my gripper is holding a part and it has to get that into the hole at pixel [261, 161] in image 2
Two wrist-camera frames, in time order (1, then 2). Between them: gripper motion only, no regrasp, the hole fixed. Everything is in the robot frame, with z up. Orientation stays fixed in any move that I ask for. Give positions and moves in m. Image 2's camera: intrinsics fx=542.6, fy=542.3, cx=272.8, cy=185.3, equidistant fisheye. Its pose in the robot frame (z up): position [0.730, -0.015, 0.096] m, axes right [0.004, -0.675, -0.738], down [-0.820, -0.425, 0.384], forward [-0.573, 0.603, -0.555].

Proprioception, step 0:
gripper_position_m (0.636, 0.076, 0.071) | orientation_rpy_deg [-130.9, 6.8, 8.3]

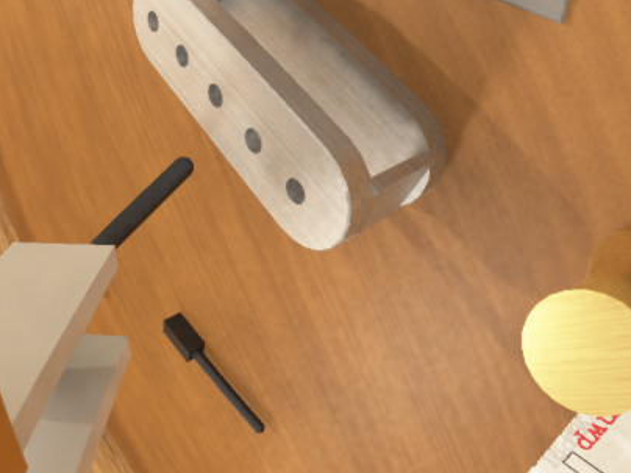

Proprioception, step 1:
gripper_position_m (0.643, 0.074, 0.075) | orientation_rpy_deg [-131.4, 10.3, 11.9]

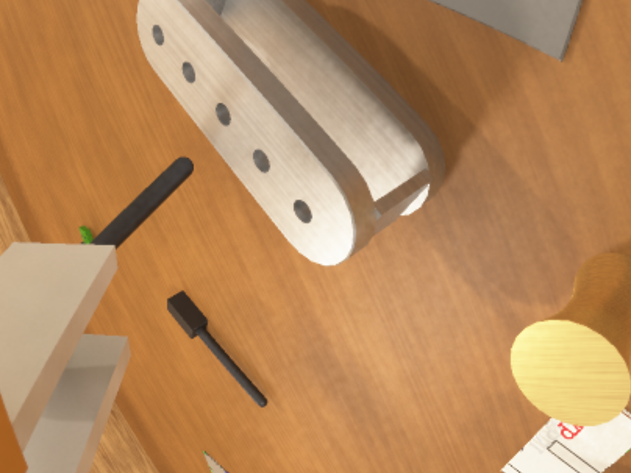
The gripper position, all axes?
(0.643, 0.074, 0.075)

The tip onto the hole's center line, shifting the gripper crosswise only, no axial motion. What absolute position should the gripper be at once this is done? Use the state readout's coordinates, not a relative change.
(0.652, 0.051, 0.075)
